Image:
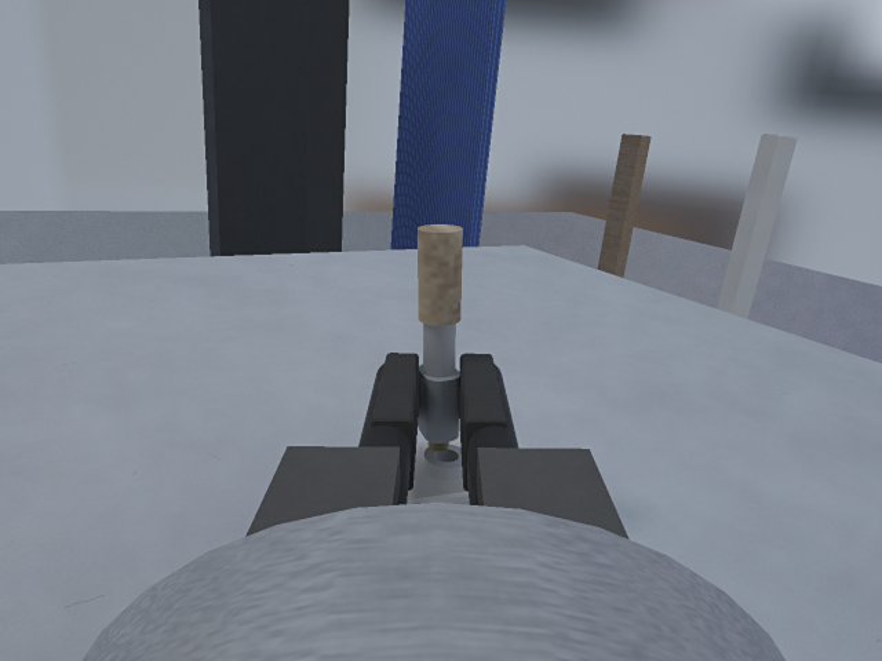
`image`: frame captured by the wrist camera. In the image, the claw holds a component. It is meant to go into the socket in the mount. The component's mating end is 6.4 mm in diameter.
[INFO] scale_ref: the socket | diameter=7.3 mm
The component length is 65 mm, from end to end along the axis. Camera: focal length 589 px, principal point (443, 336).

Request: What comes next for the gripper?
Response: Swing the component's rear end 4 deg to the right, pivoting on its lower end. Move the component 2.6 mm to the right and 3.9 mm toward the viewer. Then slide it straight in.
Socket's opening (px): (446, 455)
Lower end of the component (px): (438, 445)
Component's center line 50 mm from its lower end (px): (439, 283)
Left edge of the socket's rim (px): (434, 454)
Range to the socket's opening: 17.5 cm
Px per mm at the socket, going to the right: 3.4
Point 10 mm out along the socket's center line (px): (449, 425)
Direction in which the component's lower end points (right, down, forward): [-0.01, 0.93, 0.36]

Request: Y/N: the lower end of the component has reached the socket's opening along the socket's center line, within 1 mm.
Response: Yes
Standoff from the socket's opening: 0.6 mm
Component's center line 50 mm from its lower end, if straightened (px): (454, 283)
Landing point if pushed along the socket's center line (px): (438, 447)
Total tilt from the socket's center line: 5 deg
